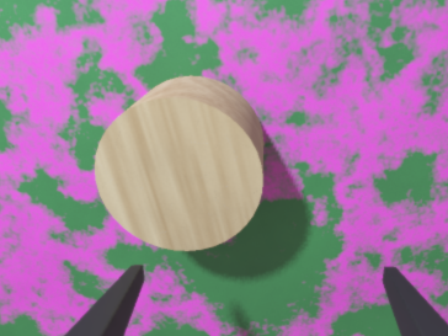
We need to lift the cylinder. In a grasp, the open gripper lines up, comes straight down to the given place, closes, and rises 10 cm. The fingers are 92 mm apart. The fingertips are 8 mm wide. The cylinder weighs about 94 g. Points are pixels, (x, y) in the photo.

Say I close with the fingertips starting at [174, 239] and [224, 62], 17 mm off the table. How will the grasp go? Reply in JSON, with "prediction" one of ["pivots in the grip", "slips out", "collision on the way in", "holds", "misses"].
{"prediction": "holds"}
